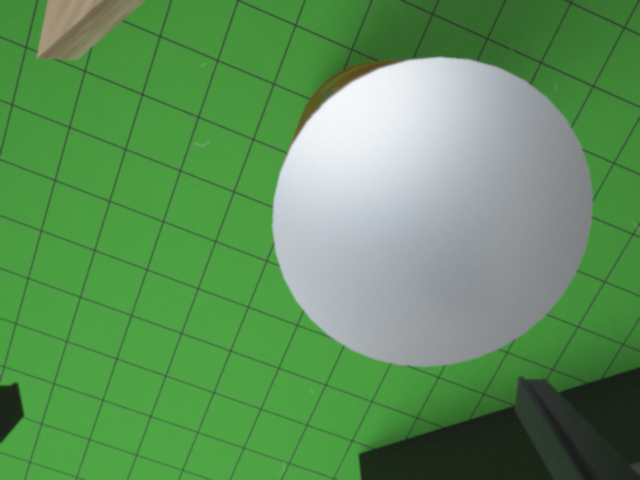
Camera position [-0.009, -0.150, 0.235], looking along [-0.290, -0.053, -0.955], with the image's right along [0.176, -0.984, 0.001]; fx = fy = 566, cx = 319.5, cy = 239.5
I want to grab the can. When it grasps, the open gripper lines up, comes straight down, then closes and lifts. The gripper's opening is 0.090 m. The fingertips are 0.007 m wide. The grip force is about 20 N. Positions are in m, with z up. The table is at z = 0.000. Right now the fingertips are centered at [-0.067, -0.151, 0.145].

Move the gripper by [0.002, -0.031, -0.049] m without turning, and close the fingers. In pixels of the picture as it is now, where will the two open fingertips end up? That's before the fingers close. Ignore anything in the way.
[230, 306] and [568, 302]

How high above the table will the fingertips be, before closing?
0.096 m

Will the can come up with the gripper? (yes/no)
no
